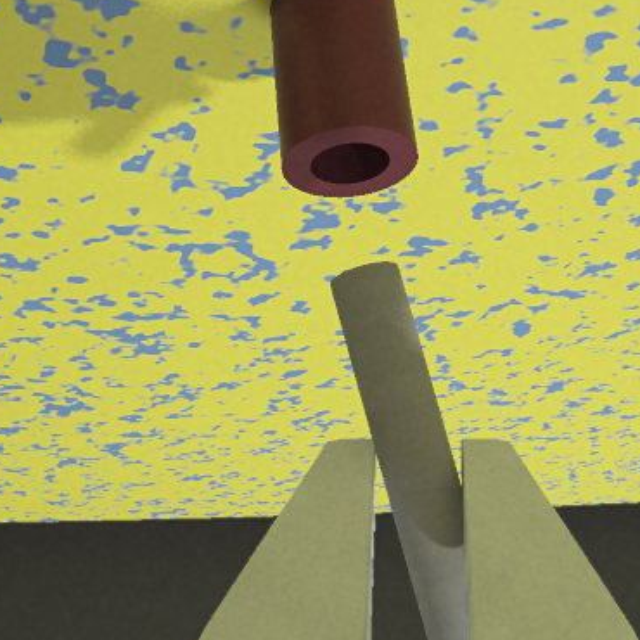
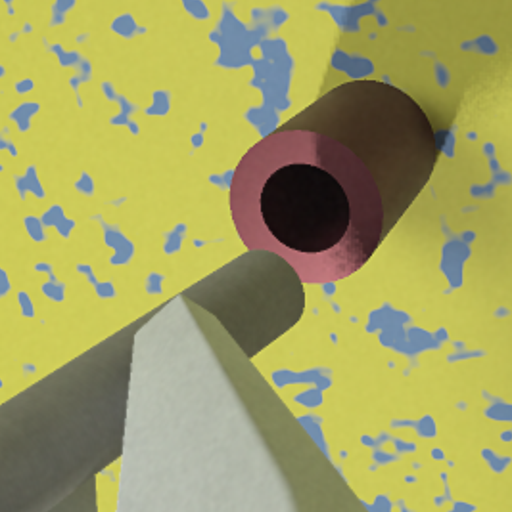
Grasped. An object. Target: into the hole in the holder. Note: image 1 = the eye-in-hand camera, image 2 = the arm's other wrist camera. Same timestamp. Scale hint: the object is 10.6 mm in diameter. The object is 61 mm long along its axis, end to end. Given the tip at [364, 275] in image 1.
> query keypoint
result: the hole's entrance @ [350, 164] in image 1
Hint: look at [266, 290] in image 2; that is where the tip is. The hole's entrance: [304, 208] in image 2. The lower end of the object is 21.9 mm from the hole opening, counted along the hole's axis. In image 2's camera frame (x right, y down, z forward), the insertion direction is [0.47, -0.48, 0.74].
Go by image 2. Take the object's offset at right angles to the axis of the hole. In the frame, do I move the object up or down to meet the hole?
up
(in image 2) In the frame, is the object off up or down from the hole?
down
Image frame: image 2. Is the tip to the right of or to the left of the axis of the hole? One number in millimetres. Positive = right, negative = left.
2.9
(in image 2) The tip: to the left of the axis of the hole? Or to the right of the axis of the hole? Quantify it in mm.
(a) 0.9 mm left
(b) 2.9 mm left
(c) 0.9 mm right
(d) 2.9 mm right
d
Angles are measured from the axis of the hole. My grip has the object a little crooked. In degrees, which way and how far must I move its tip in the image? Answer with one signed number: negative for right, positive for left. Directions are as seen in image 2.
11°
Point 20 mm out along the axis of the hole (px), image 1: [363, 274]
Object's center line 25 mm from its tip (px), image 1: [409, 435]
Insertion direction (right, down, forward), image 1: [-0.13, -0.96, 0.24]
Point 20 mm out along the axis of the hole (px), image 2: [251, 259]
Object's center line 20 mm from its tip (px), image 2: [167, 358]
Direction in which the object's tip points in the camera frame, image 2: [0.63, -0.45, 0.64]
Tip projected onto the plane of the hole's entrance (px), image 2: [323, 230]
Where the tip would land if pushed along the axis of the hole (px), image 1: [349, 151]
